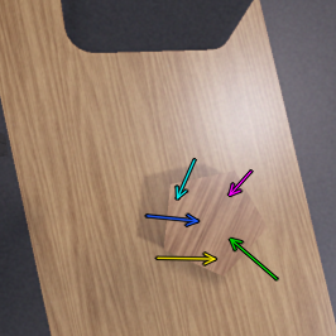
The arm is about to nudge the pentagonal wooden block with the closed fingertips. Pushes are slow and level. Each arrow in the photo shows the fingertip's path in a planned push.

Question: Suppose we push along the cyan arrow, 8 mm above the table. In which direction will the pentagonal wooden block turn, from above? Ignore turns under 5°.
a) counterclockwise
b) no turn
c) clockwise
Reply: a
